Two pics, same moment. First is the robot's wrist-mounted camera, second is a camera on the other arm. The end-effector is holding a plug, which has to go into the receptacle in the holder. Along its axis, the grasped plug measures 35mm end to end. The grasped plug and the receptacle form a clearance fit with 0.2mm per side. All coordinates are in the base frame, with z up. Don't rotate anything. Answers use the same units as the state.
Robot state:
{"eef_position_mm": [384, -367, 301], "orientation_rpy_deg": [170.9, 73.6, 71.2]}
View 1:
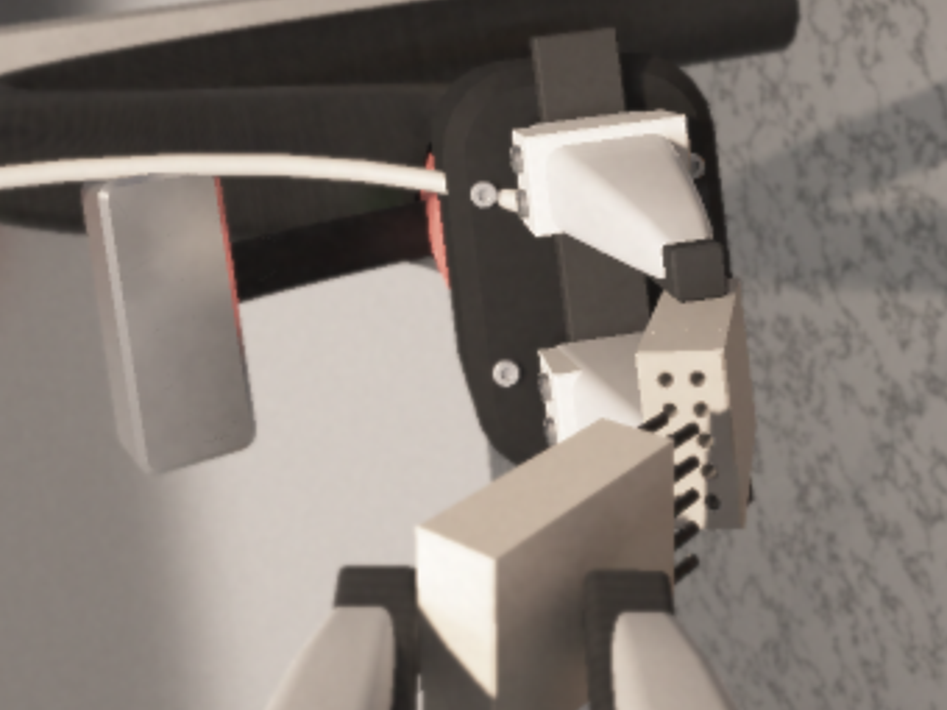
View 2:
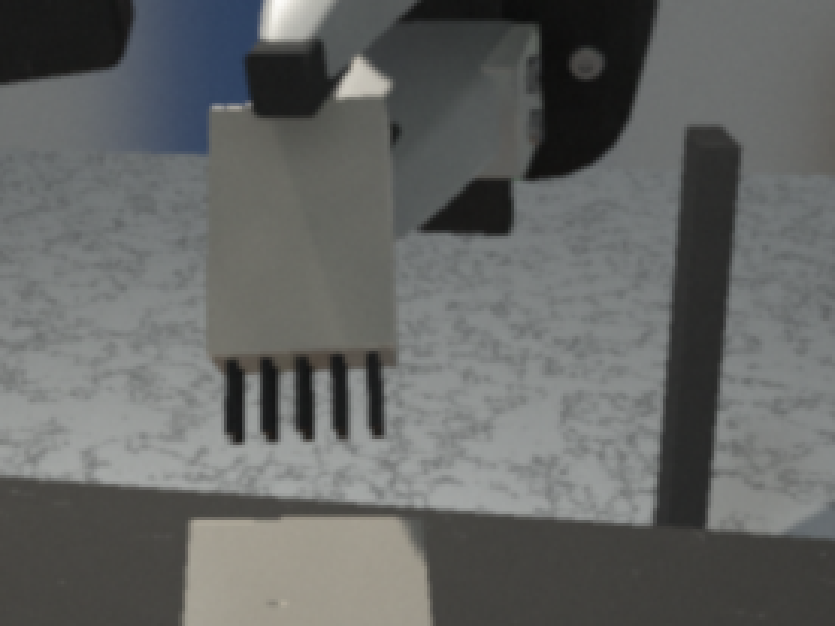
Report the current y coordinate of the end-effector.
-367 mm
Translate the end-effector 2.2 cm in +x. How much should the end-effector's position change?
[22, 0, 0]
